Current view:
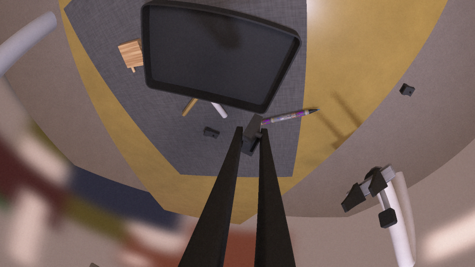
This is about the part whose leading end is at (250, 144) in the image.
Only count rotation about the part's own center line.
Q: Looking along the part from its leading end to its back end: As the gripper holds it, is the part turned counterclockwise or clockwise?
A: Counterclockwise

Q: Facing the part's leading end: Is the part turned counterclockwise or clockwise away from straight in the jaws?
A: Counterclockwise
